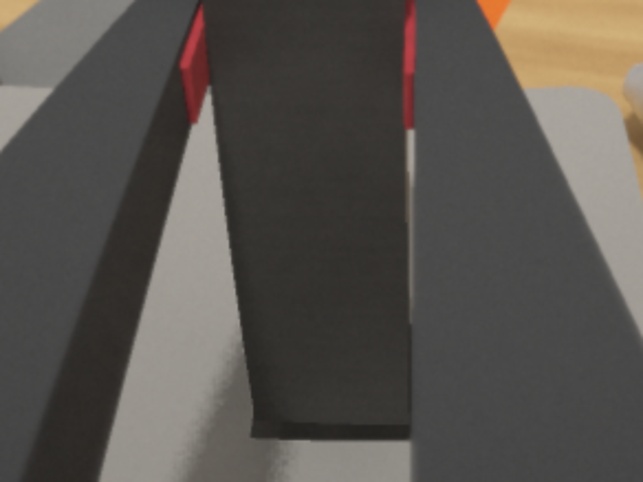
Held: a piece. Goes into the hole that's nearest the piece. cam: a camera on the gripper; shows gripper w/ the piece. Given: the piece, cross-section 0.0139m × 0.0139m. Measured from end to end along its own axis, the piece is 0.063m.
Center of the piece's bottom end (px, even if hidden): (336, 372)
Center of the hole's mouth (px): (335, 380)
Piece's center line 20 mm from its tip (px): (326, 222)
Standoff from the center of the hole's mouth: 1 mm
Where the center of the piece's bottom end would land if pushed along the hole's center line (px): (337, 377)
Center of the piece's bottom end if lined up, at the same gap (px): (334, 374)

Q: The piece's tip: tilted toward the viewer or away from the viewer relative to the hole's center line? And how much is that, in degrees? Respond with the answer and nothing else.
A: 4° toward

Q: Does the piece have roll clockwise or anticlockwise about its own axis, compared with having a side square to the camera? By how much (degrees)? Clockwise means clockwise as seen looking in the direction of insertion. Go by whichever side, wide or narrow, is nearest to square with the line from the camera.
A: 7° clockwise

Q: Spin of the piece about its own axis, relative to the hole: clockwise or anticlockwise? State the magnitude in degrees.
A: 1° anticlockwise

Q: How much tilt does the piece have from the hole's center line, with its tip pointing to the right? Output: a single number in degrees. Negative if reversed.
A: -3

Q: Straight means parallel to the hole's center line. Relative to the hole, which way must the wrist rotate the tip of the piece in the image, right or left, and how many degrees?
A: Right, 3 degrees
